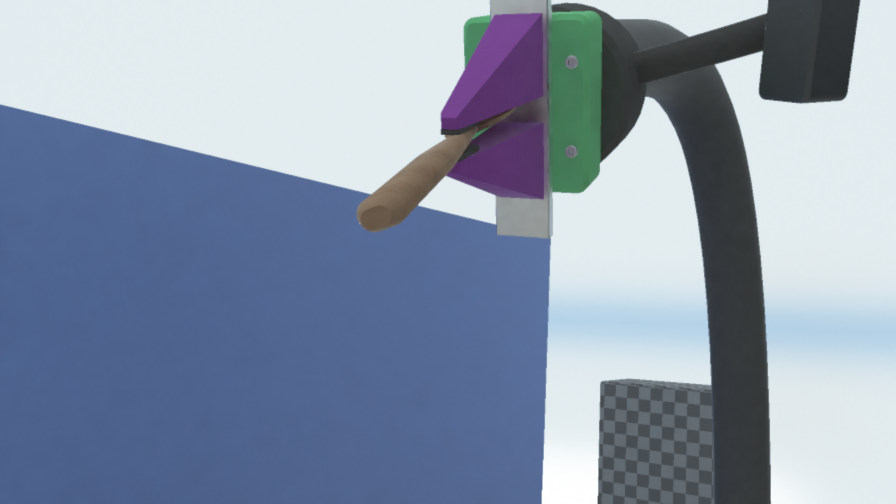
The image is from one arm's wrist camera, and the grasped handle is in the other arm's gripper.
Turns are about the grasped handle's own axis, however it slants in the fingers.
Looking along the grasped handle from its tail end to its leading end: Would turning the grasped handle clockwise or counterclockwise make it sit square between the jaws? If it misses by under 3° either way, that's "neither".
counterclockwise

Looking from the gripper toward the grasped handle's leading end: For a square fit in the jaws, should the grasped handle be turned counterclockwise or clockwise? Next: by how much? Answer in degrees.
counterclockwise, 20.7°

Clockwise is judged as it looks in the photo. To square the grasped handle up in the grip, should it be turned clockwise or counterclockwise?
clockwise

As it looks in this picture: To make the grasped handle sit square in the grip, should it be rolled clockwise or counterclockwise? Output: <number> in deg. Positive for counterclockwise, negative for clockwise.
-20.7
